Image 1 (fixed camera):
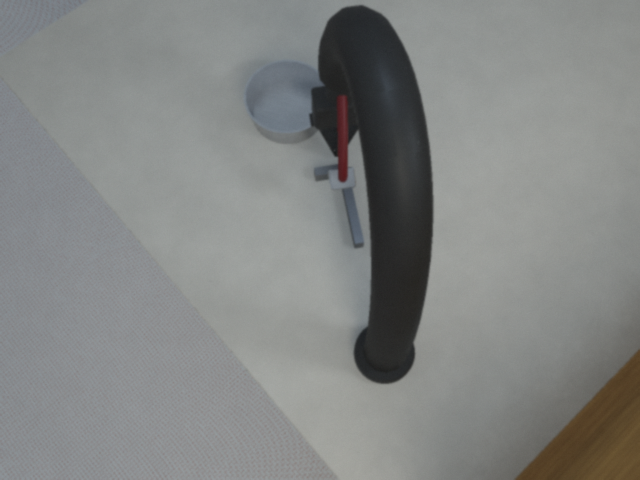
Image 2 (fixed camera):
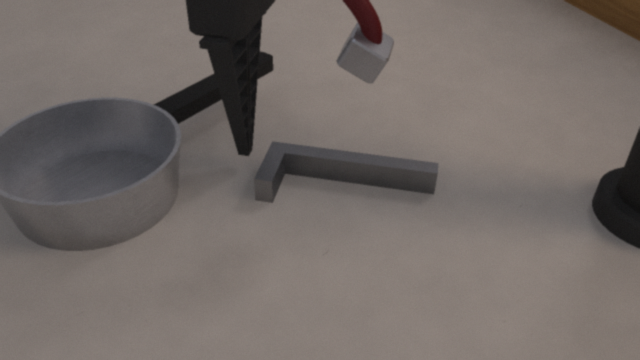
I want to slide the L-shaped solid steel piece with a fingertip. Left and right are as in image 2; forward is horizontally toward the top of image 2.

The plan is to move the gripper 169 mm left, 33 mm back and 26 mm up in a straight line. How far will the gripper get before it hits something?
About 42 mm
